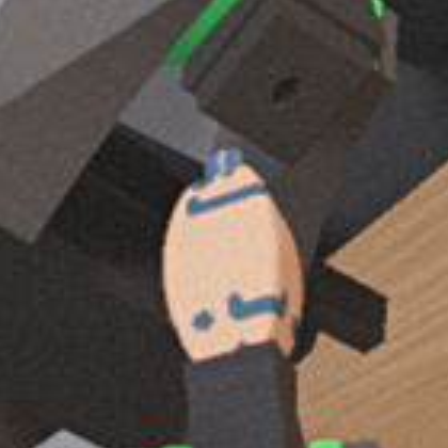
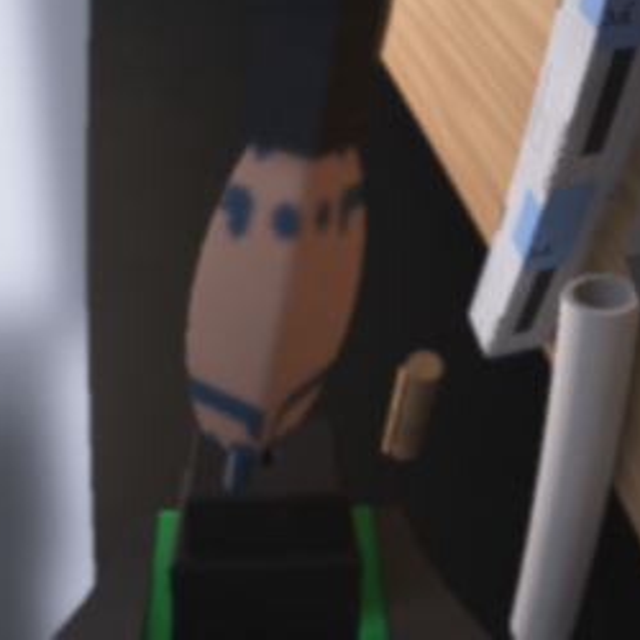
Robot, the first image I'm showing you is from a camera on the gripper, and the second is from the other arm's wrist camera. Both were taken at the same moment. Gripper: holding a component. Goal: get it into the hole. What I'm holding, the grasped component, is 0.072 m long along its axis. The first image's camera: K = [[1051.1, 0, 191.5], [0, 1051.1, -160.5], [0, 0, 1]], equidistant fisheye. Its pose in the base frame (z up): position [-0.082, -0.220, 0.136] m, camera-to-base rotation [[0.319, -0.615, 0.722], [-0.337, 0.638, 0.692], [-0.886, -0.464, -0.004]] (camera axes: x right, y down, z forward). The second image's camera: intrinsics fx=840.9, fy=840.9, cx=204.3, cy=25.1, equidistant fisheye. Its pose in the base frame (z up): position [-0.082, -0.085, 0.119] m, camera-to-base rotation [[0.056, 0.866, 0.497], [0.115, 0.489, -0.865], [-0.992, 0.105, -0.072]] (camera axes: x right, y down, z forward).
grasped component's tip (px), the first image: (223, 157)
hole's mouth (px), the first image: (285, 91)
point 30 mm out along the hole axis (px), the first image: (299, 247)
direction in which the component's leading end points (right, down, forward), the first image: [-0.03, -0.44, 0.90]
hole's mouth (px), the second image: (264, 455)
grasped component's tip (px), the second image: (242, 478)
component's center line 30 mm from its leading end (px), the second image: (307, 126)
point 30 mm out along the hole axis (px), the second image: (256, 137)
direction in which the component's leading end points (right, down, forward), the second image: [-0.14, 0.98, 0.13]
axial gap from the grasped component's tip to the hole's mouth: 0.003 m
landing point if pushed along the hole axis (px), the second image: (242, 508)
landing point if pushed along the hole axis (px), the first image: (223, 144)

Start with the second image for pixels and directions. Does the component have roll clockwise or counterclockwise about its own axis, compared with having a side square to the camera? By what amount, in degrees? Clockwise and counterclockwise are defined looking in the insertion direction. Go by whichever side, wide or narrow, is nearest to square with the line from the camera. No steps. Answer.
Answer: clockwise, 25.7 deg

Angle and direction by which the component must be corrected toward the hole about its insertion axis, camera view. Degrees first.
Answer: 31.1° counterclockwise

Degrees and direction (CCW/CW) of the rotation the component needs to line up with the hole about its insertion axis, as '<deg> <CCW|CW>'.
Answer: 31.1 CCW

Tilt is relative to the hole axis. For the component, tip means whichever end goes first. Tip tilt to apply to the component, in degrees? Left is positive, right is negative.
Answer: -10.2°

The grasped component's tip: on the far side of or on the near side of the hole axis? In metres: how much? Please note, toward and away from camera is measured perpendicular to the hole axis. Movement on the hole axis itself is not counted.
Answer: near side, 0.010 m

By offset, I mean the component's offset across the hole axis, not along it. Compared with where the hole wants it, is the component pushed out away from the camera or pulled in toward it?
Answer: Pulled in

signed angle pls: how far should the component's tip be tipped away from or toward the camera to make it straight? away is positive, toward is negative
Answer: -8.1°

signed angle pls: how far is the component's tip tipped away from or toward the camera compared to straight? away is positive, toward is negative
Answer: +8.1°

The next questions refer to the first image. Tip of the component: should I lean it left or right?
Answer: Right.
